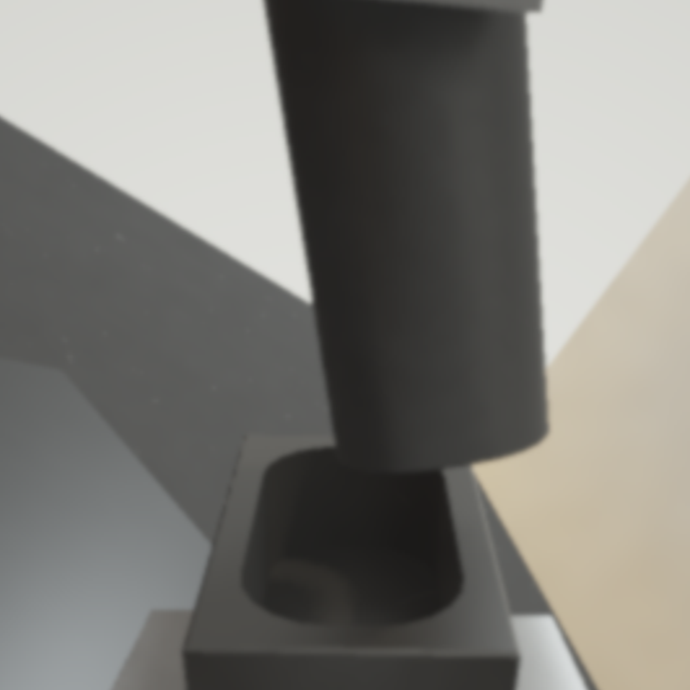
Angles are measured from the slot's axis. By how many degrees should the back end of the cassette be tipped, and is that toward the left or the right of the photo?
10°, toward the right.

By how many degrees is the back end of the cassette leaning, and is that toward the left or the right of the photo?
10°, toward the left.

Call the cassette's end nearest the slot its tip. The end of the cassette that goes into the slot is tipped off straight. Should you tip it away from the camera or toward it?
away

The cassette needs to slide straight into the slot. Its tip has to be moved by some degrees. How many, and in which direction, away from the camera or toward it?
7 degrees, away from the camera.

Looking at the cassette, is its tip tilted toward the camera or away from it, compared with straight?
toward

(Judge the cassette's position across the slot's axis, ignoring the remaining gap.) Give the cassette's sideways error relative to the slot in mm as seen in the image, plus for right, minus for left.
+8 mm
